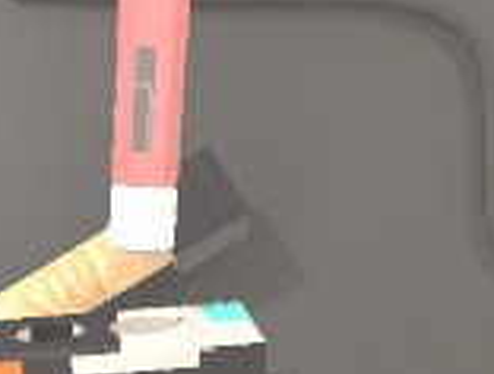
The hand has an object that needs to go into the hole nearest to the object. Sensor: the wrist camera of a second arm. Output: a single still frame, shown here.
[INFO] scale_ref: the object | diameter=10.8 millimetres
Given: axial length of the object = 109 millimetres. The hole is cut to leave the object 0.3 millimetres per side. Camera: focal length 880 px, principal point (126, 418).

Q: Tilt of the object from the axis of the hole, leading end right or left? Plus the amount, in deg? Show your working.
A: Leading end at (141, 249)
30 mm back along its center line: (151, 56)
If it were straight, that would be at (129, 56)
The difference has a component of 22.4 px right
At about 6.47 px/mm, that's 22.4 / 6.47 = 3.5 mm
Its rear end leans asin(3.5 / 30) = 7° that way, so its leading end points left
Answer: left, 7°
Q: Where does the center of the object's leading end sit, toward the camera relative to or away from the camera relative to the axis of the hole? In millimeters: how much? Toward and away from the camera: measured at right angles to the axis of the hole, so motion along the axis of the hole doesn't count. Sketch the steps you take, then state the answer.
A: Leading end at (141, 249), hole at (143, 322)
Gap along the axis ≈ 11.1 mm
Pushed straight in, it lands at (145, 313)
Its miss has a component of 8.9 px away from the camera
Scale that way ≈ 1.65 px/mm
Offset = 8.9 / 1.65 = 5.4 mm
Answer: away, 5.4 mm
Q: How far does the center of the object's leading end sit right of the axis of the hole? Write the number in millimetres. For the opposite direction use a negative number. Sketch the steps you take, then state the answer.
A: Leading end at (141, 249), hole at (143, 322)
Gap along the axis ≈ 11.1 mm
Pushed straight in, it lands at (145, 313)
Its miss has a component of 2.4 px right
Scale that way ≈ 5.89 px/mm
Offset = 2.4 / 5.89 = 0.4 mm
Answer: 0.4
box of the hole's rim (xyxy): [109, 313, 177, 333]
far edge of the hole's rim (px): (142, 313)
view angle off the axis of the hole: 74°
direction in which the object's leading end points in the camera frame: [-0.05, 0.92, 0.38]
